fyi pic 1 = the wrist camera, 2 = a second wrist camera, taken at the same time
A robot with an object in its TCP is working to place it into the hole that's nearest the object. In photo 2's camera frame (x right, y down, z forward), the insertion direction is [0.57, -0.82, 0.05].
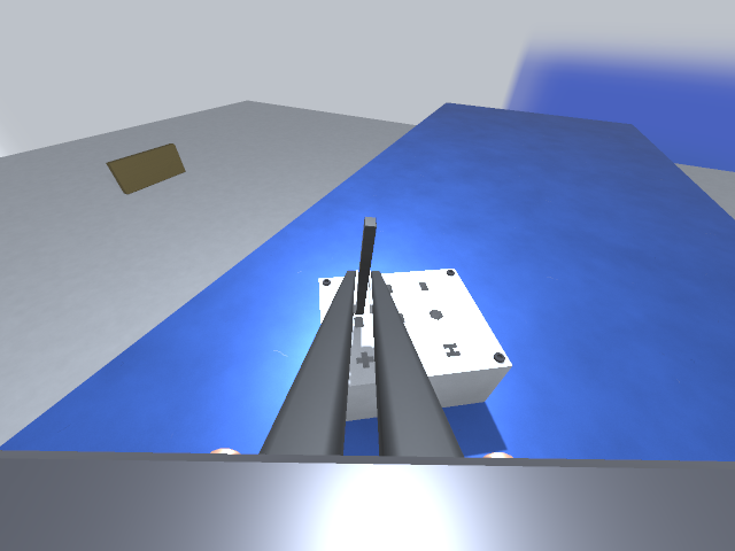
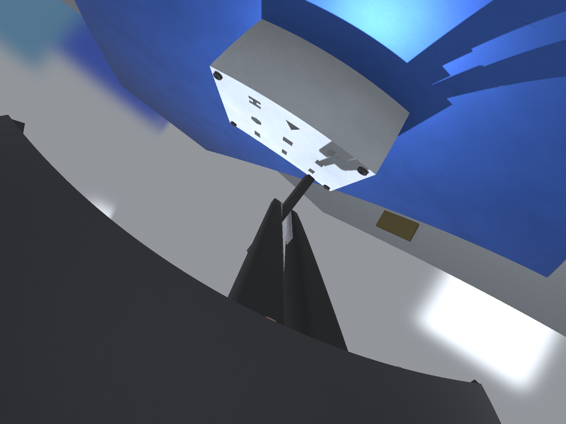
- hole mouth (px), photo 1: (358, 321)
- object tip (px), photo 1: (359, 310)
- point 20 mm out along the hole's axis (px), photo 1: (359, 300)
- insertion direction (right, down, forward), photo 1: [-0.03, 0.73, 0.68]
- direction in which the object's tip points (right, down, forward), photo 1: [-0.09, 0.71, 0.70]
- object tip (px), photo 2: (310, 177)
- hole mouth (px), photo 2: (319, 163)
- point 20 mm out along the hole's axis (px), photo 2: (302, 187)
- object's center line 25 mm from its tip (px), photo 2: (286, 207)
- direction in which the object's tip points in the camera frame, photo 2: [0.61, -0.79, 0.09]
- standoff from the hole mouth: 11 mm
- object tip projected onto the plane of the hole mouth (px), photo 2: (319, 163)
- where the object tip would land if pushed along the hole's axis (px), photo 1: (358, 321)
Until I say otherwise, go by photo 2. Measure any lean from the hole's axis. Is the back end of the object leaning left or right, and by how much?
Left, 3.0°
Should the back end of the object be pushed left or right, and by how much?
Right, 3.0°
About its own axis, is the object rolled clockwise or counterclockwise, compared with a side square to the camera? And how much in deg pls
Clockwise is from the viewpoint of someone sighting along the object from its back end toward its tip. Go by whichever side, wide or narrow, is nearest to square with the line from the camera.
Hard to tell from this view: somewhere between 43.0° clockwise and 5.0° clockwise. A closer look or another angle would help.
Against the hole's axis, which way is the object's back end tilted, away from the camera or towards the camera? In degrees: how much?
towards, 2.3°
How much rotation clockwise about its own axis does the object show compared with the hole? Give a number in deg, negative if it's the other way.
8.9
